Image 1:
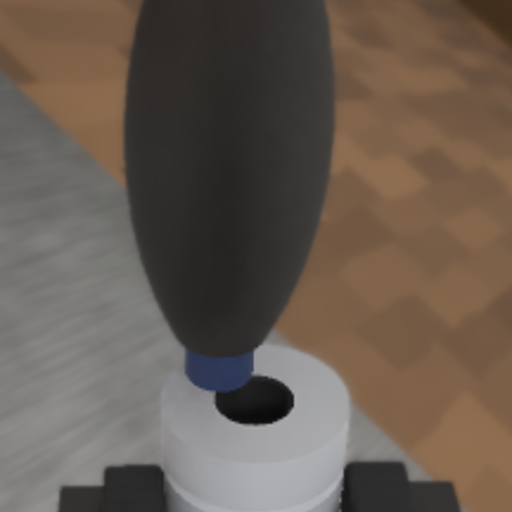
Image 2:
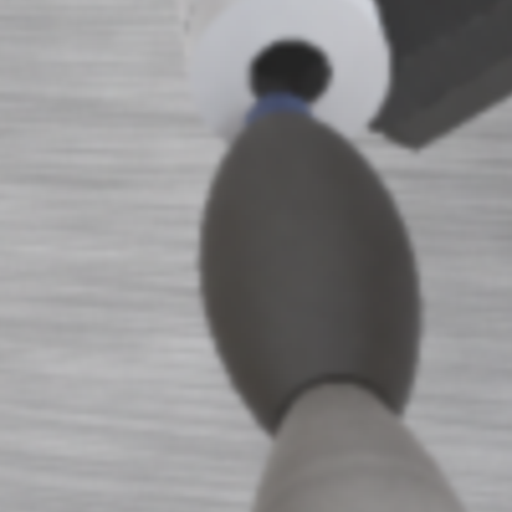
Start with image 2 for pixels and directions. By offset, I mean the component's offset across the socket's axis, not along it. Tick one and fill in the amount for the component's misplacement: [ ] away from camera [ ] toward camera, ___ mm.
Away from camera, 4.3 mm
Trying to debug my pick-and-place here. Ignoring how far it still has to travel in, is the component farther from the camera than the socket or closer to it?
Farther
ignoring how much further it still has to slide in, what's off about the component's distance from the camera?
it's too far
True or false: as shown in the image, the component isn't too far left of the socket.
False
